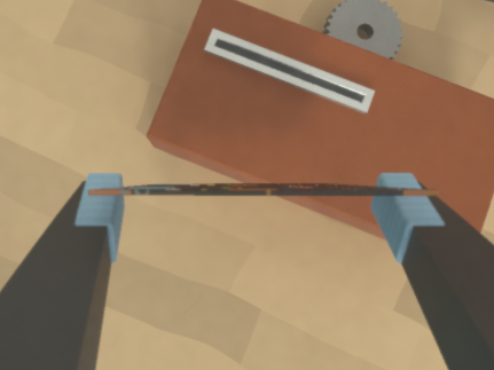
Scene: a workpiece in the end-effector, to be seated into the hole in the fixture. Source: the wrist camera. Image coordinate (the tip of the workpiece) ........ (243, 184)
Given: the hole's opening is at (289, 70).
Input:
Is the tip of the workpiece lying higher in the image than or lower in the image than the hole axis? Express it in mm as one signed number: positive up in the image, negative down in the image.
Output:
-40.7
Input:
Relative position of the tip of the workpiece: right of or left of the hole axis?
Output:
Left
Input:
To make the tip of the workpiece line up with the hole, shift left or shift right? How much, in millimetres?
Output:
18.1 mm right
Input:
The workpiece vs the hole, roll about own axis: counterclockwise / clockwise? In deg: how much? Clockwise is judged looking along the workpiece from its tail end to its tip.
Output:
21.8° counterclockwise
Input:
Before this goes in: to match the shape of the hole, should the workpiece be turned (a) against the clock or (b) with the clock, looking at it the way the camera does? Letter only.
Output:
b
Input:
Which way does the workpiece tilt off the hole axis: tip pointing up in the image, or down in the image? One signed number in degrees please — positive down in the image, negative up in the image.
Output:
-1.6
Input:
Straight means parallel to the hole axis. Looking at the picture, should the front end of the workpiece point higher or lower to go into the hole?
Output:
lower
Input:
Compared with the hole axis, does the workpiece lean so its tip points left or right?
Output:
Right
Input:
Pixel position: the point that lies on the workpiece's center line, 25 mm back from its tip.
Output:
(245, 186)
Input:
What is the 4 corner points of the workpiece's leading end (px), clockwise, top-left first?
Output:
(164, 183), (323, 183), (323, 186), (164, 186)
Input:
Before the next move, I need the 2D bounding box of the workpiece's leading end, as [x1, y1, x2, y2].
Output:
[164, 183, 323, 186]
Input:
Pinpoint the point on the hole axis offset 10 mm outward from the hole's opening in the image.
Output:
(295, 62)
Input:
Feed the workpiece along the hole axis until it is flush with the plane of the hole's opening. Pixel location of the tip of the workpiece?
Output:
(239, 185)
